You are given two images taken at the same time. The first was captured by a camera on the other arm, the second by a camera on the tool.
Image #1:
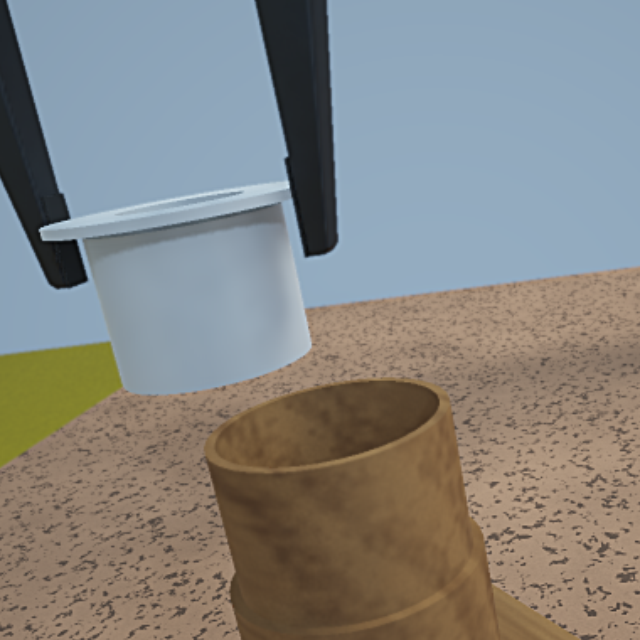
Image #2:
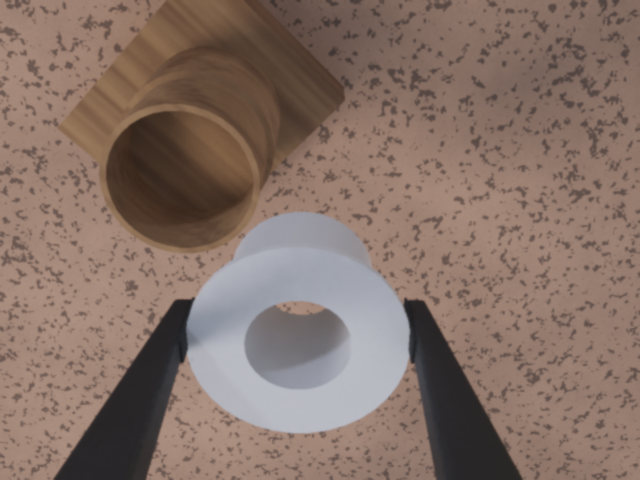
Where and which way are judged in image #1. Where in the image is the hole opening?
(328, 419)

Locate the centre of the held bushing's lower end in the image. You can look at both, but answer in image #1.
(219, 362)

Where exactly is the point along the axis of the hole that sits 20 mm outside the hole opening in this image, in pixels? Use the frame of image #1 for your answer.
(304, 309)

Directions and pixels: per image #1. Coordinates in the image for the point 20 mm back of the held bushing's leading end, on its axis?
(196, 270)

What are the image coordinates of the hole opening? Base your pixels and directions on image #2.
(179, 182)

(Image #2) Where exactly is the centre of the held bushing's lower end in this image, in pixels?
(302, 275)

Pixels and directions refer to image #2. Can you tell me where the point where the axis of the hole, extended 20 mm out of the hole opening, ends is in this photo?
(165, 212)

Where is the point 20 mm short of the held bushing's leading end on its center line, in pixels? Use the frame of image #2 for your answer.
(299, 315)

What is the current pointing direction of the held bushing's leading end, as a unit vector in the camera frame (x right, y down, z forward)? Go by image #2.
[0.01, -0.45, 0.89]

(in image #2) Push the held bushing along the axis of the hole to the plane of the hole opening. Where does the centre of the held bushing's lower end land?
(302, 267)

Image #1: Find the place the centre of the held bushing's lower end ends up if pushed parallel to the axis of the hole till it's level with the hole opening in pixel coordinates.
(224, 384)

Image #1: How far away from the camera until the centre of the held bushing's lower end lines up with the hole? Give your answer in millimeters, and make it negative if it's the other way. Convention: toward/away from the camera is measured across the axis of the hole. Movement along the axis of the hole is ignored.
-38.1

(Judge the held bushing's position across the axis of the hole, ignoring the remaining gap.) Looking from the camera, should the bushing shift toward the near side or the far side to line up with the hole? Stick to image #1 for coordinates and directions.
Near side

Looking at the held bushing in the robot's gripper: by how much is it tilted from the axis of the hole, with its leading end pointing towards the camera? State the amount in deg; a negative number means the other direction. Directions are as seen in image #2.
0
